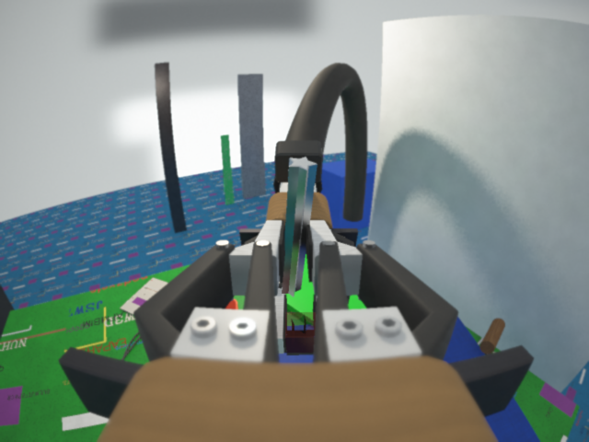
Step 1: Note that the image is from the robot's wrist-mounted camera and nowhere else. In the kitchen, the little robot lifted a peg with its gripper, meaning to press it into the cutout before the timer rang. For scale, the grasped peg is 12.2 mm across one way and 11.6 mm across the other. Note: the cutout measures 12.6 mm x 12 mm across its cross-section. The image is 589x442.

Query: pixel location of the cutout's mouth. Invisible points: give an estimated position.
(300, 324)
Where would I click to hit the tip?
(290, 289)
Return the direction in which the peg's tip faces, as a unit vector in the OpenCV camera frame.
[-0.08, 0.78, 0.63]
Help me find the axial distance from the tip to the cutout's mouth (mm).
1
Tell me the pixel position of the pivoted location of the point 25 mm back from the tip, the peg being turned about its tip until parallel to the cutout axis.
(289, 262)
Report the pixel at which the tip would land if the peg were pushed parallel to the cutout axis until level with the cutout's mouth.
(290, 290)
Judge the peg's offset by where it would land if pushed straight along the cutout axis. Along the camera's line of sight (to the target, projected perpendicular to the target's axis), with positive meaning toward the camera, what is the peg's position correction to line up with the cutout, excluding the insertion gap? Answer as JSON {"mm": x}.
{"mm": 23}
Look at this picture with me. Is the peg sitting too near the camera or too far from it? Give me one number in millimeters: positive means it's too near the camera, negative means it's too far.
-23 mm
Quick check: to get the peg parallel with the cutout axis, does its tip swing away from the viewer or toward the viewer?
away
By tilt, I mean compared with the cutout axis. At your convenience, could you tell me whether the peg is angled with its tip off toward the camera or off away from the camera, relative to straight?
Toward
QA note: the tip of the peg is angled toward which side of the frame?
Left
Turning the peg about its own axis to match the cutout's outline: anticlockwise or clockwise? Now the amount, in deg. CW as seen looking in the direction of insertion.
0.5° anticlockwise
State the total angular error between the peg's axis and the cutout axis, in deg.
4.4
